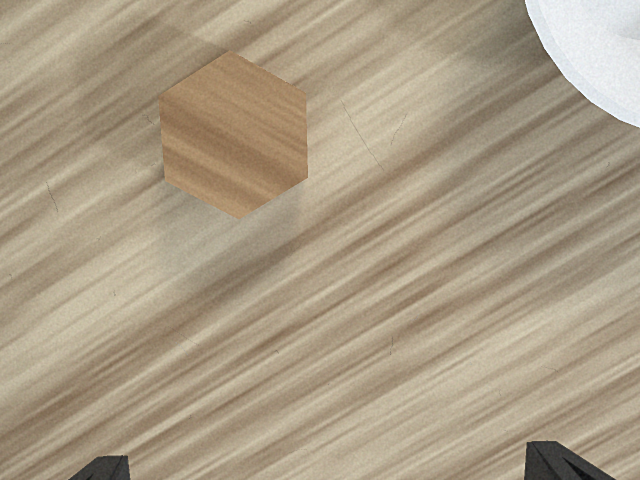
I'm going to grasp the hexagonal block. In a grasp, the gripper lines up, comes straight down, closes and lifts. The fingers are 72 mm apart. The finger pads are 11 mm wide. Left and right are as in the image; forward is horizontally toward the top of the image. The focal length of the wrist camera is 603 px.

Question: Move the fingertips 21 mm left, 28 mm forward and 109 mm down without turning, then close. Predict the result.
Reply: A finger catches its edge, and pushes it aside.

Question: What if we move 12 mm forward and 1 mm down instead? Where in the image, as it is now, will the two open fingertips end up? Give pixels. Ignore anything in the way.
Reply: (127, 422) and (527, 409)

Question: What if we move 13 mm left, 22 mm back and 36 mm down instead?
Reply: (126, 467) and (415, 457)

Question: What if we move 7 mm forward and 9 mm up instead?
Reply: (110, 478) and (543, 463)

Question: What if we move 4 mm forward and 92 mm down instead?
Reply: (207, 295) and (425, 289)

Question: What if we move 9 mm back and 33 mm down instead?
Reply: (171, 426) and (473, 416)

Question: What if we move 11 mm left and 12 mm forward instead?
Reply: (60, 422) and (466, 409)

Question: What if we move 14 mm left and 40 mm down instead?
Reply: (118, 380) and (411, 371)
